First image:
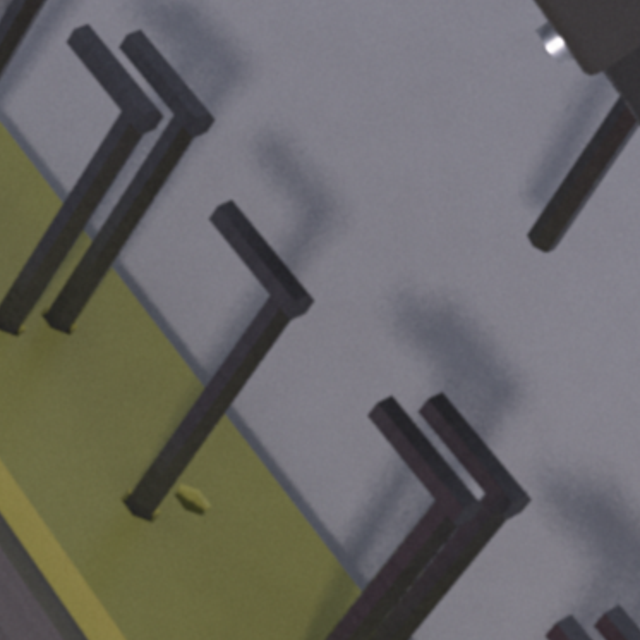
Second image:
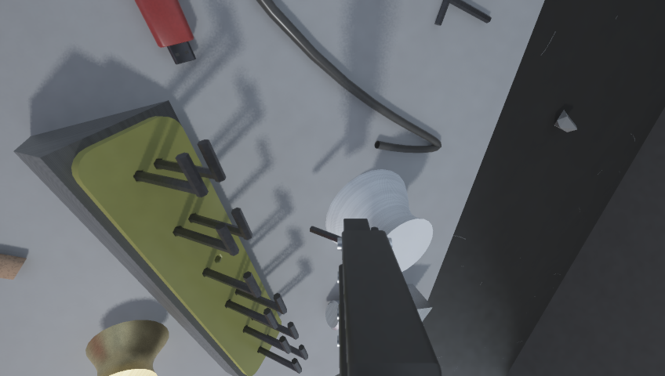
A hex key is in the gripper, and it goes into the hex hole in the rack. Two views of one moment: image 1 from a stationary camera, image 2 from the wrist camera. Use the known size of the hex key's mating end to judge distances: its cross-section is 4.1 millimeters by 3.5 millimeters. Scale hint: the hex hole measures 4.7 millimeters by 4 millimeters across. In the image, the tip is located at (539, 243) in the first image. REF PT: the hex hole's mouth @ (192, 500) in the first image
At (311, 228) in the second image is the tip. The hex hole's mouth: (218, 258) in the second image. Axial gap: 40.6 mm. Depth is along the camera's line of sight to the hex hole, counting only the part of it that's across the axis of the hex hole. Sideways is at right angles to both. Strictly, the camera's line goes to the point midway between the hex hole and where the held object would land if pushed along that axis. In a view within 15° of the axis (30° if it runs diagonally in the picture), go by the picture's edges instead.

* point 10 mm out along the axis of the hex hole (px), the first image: (234, 441)
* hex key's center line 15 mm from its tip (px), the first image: (601, 152)
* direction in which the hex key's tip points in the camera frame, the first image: [-0.43, 0.70, 0.57]
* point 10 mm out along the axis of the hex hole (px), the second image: (231, 263)
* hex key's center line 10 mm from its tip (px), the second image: (325, 234)
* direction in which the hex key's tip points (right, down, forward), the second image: [-0.84, -0.23, 0.49]
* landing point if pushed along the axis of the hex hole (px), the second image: (256, 214)
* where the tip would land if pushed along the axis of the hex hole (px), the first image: (365, 471)
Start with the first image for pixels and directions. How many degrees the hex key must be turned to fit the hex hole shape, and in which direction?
18° counterclockwise
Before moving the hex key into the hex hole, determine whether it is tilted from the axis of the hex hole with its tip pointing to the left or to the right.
right
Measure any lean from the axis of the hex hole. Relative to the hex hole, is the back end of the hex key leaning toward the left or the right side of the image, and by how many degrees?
Toward the left side, 3 degrees
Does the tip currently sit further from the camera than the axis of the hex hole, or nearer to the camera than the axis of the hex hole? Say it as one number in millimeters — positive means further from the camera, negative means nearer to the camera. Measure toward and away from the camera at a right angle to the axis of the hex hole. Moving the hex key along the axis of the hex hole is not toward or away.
+31
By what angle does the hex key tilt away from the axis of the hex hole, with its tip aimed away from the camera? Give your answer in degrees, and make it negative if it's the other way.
+6
